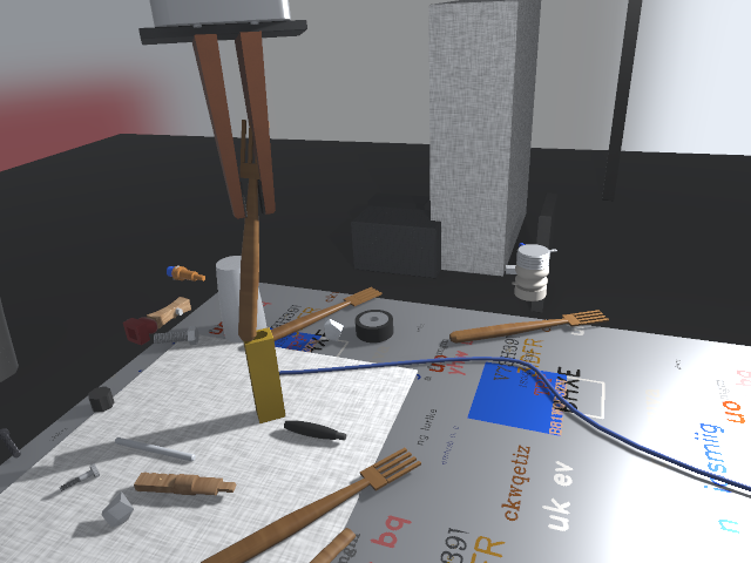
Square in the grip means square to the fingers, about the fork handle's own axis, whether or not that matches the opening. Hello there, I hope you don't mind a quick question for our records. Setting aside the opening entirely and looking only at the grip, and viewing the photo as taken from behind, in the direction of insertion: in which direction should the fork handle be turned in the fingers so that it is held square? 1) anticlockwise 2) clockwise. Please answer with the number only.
1
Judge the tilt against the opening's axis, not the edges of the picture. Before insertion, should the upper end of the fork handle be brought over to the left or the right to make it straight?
left
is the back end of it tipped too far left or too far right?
right
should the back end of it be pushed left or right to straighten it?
left
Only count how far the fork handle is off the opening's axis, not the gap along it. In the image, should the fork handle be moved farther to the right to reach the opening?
Yes
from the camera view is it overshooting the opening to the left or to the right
to the left
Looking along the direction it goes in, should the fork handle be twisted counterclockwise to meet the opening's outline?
Yes.
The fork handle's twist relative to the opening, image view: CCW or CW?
CW
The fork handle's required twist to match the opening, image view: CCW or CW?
CCW
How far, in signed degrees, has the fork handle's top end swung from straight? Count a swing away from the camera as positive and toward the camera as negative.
+12°
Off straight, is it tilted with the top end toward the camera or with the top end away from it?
Top away
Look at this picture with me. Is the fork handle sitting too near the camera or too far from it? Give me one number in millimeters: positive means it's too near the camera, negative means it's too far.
+5.3 mm
